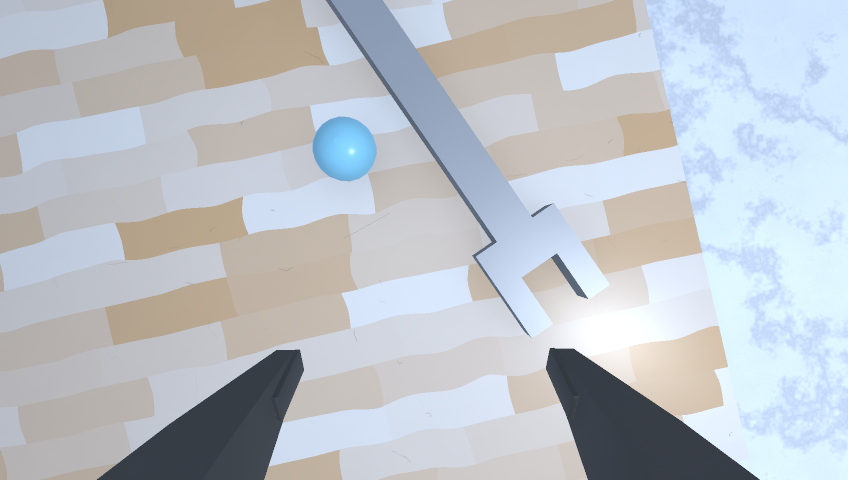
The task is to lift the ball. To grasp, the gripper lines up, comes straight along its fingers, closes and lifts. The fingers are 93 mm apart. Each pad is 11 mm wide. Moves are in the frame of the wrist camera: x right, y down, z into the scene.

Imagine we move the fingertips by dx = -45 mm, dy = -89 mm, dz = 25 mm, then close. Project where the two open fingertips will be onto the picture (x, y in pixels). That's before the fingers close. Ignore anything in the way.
(225, 143) and (428, 142)

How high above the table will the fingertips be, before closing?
30 mm

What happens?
It slips out as the fingers close.

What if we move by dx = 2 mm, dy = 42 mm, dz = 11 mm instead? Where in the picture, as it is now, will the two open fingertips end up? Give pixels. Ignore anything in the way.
(317, 451) and (542, 449)

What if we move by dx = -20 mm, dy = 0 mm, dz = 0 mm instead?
(251, 359) and (495, 357)

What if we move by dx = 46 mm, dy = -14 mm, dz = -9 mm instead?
(422, 329) and (685, 327)

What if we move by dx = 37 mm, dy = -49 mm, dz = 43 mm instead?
(405, 232) and (588, 231)

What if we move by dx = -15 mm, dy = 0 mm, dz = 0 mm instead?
(263, 359) and (507, 357)

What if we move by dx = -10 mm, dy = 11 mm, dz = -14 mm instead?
(256, 408) and (532, 406)
